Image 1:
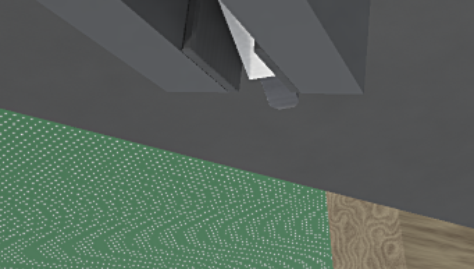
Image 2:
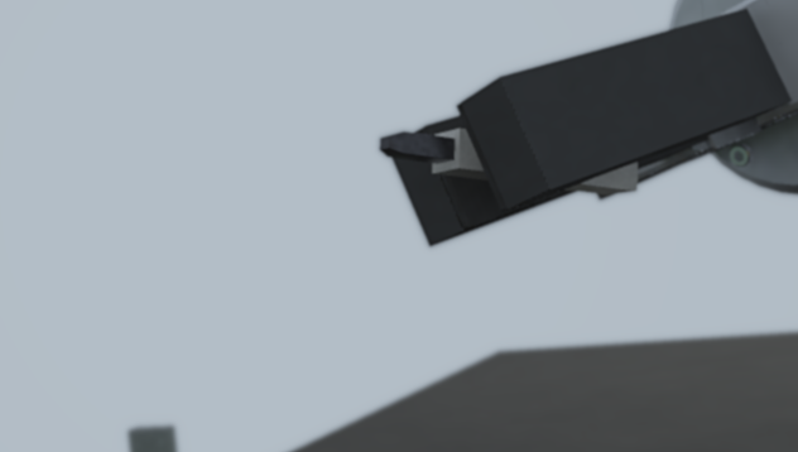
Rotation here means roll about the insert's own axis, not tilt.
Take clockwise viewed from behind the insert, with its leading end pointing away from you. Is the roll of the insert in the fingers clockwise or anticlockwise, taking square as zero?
Anticlockwise
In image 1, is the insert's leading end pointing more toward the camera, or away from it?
Away
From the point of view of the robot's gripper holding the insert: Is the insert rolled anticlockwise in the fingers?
Yes
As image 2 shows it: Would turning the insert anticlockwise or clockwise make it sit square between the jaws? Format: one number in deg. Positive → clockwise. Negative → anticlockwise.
-12
